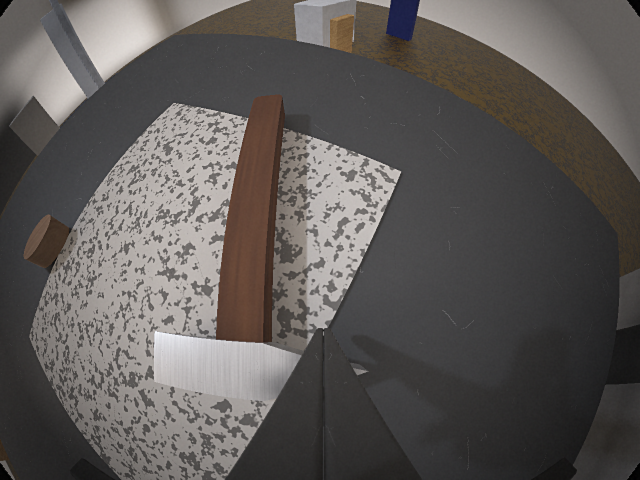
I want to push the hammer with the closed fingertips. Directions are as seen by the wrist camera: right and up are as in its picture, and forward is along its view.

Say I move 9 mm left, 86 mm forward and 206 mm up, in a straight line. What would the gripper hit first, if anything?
Nothing
